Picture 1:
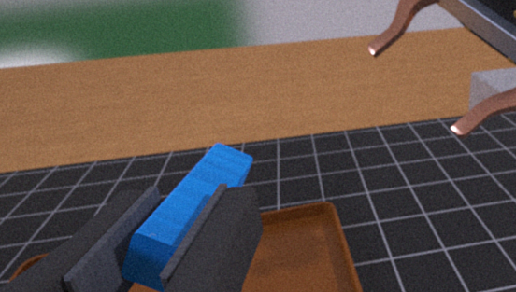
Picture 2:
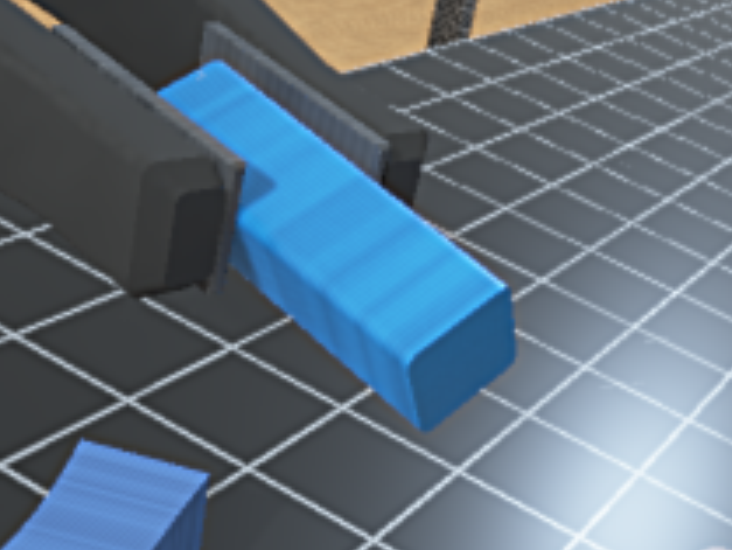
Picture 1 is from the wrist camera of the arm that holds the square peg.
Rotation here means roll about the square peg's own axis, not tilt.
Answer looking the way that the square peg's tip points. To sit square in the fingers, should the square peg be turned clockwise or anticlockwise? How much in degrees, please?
Anticlockwise, 28°
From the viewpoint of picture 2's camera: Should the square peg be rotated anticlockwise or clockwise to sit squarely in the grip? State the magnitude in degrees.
Clockwise, 28°
